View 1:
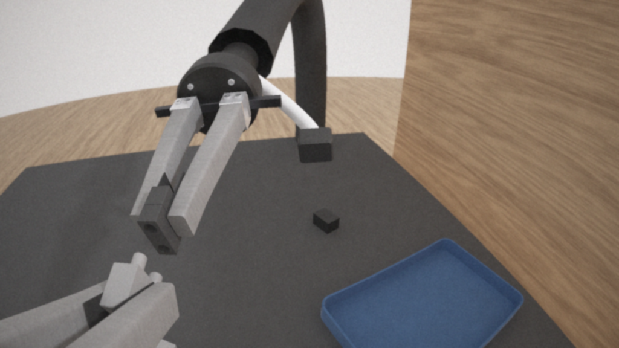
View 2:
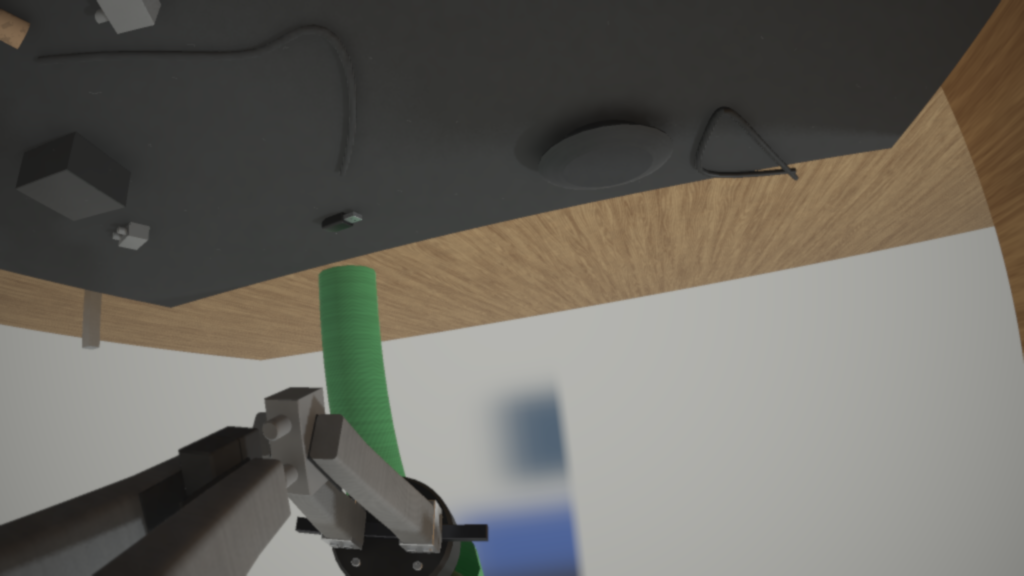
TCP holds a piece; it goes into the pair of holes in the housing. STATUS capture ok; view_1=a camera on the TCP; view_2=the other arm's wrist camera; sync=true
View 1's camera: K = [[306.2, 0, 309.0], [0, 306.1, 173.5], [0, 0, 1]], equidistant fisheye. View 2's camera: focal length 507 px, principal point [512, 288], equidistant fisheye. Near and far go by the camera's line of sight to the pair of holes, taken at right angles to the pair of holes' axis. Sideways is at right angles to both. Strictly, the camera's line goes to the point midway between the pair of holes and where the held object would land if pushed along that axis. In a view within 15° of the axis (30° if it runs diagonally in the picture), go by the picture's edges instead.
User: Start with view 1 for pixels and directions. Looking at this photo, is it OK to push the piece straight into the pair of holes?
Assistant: Yes. It's lined up and straight, so slide it straight in.
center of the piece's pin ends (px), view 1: [149, 265]
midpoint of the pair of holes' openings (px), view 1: [157, 239]
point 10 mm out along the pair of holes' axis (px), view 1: [151, 255]
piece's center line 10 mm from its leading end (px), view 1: [143, 284]
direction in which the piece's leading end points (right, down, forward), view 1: [-0.03, -0.67, 0.74]
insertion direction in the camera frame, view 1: [-0.02, -0.67, 0.74]
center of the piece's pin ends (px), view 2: [273, 457]
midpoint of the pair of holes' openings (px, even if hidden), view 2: [249, 473]
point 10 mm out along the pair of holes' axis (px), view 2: [265, 462]
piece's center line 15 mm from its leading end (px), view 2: [294, 443]
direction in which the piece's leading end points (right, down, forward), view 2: [-0.04, 0.01, -1.00]
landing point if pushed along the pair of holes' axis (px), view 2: [249, 473]
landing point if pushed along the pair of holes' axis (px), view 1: [157, 239]
